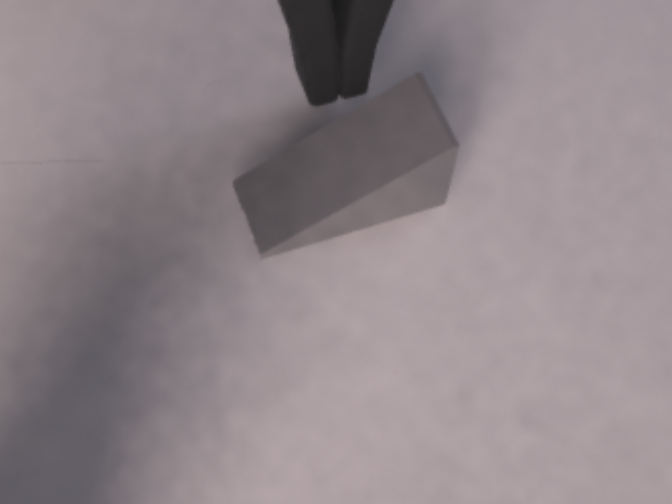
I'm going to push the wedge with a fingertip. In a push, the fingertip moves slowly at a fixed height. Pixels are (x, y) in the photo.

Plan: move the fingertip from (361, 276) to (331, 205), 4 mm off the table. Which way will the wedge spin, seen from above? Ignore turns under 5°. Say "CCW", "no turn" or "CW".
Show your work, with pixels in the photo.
In the photo, it goes mostly up.
The center of mass is at (365, 168). Projected to the push's height, it's at (364, 180).
The push's line passes left of the center of mass.
Pushing up, left of the center of mass, turns it clockwise.
Answer: CW
